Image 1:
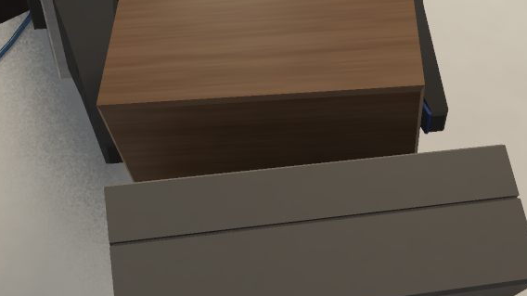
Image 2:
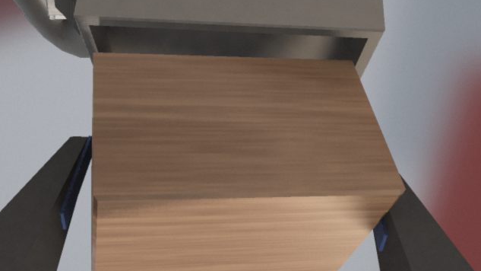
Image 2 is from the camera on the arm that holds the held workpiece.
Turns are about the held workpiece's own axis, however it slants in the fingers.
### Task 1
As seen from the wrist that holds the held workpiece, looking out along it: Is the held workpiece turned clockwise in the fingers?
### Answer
Yes

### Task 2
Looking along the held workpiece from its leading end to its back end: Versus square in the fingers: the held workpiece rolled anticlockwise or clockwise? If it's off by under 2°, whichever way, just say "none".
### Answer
Anticlockwise

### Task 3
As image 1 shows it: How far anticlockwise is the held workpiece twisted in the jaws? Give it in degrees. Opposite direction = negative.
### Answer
10
